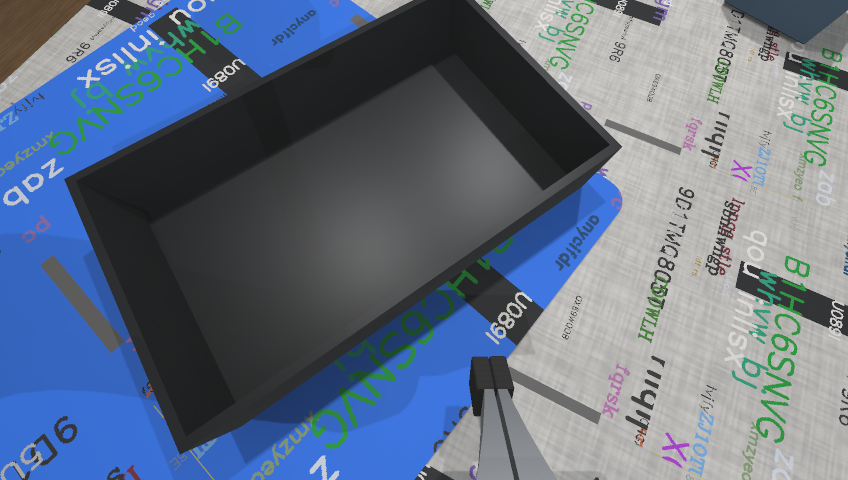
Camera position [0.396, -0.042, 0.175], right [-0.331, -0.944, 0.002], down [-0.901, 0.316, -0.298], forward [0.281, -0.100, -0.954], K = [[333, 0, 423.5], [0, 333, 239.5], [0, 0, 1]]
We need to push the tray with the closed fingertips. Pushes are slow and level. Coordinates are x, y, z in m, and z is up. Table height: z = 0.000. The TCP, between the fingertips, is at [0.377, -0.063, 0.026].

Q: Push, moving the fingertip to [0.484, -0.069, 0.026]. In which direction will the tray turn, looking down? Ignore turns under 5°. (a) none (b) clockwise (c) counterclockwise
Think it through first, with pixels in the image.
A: The push goes from [486, 370] to [416, 155].
In the image, it goes mostly up.
The center of mass is at [359, 190]. Projected to the push's height, it's at [354, 178].
The push's line passes right of the center of mass.
Pushing up, right of the center of mass, turns it counterclockwise.
Answer: c
